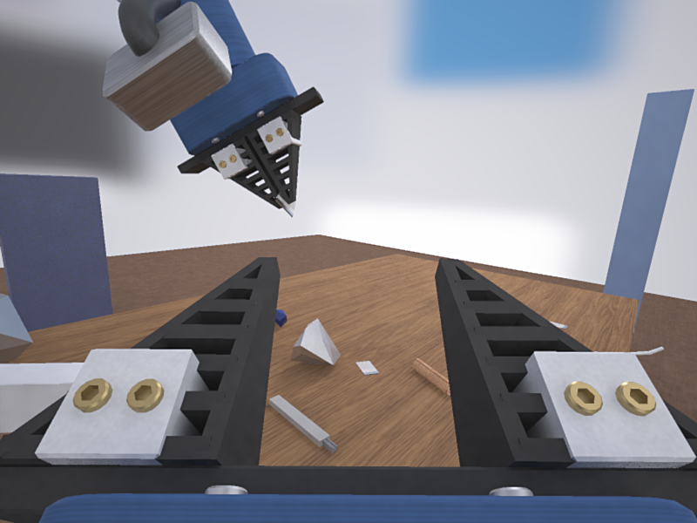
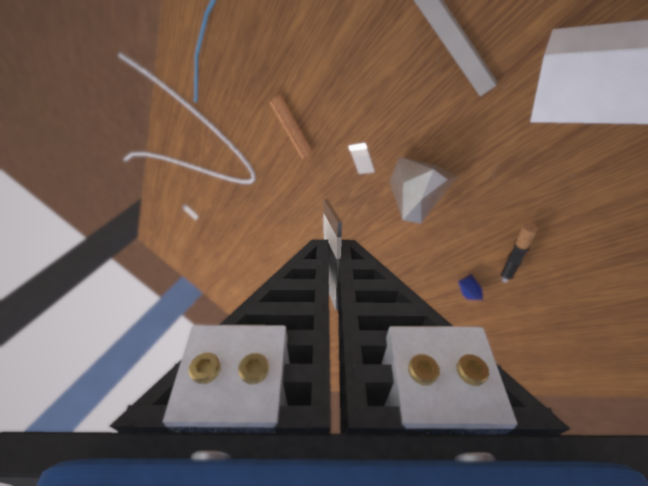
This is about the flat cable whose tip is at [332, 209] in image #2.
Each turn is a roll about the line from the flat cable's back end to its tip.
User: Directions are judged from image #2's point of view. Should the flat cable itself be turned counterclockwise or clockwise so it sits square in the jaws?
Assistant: clockwise
